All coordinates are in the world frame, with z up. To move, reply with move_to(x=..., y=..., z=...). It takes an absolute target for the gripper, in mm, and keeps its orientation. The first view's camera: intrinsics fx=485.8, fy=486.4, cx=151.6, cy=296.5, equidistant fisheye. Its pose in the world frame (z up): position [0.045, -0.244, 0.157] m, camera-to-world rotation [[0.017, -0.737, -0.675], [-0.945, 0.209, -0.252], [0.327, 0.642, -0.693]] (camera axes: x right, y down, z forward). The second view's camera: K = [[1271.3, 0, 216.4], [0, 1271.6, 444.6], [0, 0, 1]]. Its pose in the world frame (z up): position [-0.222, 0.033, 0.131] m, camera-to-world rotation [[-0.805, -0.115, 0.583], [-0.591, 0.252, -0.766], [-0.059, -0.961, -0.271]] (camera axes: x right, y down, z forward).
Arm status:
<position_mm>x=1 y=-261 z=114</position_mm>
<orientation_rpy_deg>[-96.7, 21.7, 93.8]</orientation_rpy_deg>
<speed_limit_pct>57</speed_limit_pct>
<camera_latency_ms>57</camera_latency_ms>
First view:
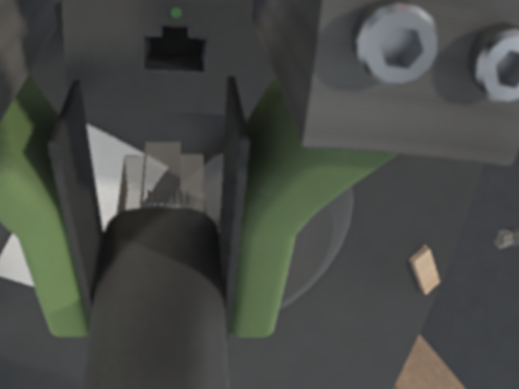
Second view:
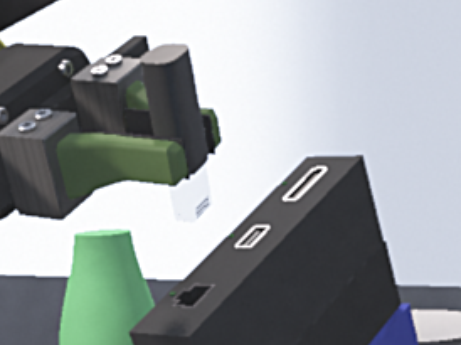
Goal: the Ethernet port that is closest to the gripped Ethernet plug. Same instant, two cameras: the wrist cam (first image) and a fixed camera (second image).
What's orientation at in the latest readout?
[-96.7, 21.7, 93.8]
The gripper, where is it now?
x=1 y=-261 z=114
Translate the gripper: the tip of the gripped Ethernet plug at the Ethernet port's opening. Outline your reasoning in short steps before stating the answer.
Now at x=1 y=-261 z=114
Move by x=11 y=-12 z=-27
x: 1 + 11 = 12
y: -261 - 12 = -273
z: 114 - 27 = 87
Answer: move_to(x=12, y=-273, z=87)
